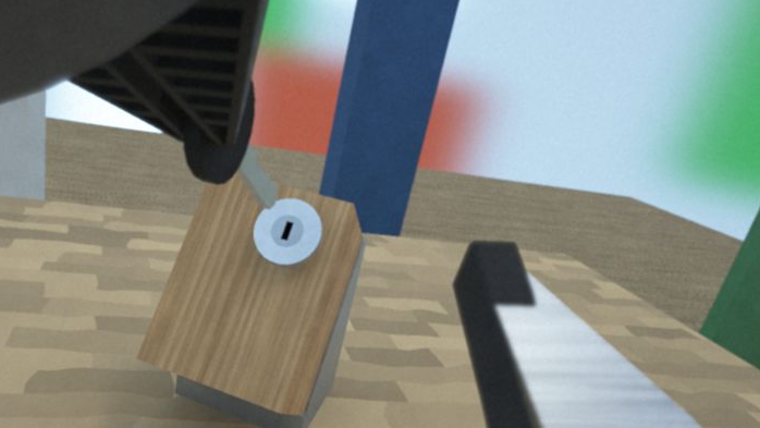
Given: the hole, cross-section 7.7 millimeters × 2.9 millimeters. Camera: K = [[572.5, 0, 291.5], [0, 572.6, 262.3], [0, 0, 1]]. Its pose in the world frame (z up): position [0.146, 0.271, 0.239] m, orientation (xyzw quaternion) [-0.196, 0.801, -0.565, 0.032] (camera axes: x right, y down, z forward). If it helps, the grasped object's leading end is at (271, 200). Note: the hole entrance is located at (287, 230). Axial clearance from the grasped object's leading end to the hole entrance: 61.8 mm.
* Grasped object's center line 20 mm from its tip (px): (253, 171)
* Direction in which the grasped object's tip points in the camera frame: [0.20, 0.26, 0.94]
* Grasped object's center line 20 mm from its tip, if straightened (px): (253, 171)
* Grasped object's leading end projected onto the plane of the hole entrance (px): (308, 258)
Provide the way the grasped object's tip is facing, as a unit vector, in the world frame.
[0.00, -0.84, -0.55]
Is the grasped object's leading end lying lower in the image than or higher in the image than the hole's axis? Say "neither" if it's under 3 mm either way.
Lower
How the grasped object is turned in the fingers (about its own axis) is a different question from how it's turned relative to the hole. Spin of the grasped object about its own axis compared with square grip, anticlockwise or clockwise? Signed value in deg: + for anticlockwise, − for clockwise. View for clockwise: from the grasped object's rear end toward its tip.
-4.7
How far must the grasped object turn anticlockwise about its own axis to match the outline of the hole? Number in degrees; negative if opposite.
-1.8
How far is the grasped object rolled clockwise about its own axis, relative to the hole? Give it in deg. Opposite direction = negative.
-1.8
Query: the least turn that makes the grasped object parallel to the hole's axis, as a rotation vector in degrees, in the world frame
[0, 0, 0]
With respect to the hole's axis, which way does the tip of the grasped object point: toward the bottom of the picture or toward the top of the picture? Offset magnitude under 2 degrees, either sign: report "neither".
neither
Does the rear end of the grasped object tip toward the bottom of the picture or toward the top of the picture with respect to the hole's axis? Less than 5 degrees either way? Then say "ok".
ok
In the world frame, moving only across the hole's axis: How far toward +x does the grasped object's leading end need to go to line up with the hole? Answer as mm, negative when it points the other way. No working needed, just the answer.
12.1
